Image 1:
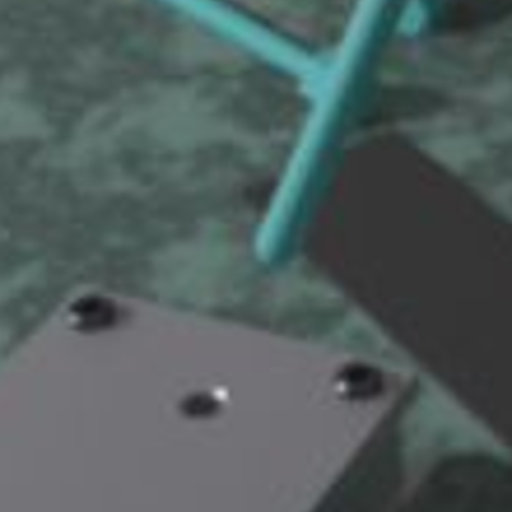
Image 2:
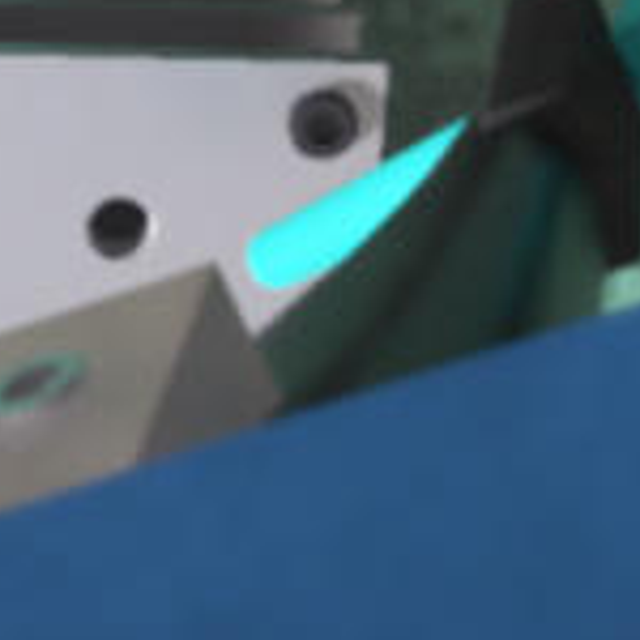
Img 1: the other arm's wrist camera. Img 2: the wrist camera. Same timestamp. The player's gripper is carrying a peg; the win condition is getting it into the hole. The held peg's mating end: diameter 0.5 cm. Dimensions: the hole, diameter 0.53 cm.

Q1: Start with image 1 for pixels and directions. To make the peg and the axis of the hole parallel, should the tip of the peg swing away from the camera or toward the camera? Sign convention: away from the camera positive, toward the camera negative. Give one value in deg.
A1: 17
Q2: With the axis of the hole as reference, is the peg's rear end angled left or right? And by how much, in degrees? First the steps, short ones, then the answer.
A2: Tip at (269, 264)
30 mm back along its center line: (369, 35)
If it were straight, that would be at (229, 45)
The difference has a component of 144.1 px right
At about 8.9 px/mm, that's 144.1 / 8.9 = 16.2 mm
Its rear end leans asin(16.2 / 30) = 33° that way, so its tip points left
Answer: 33° right
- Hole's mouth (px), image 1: (202, 403)
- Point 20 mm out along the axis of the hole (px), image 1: (175, 276)
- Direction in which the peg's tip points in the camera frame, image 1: [-0.43, 0.86, 0.26]
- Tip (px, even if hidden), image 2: (267, 262)
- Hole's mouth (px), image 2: (120, 228)
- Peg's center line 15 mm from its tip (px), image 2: (346, 221)
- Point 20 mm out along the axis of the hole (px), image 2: (131, 314)
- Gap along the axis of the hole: 21.1 mm
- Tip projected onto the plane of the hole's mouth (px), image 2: (242, 177)
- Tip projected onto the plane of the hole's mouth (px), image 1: (293, 399)
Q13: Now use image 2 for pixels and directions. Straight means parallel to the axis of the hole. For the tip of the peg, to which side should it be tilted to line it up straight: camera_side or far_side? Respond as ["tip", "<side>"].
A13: ["tip", "camera_side"]
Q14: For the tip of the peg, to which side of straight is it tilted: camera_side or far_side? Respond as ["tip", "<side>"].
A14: ["tip", "far_side"]
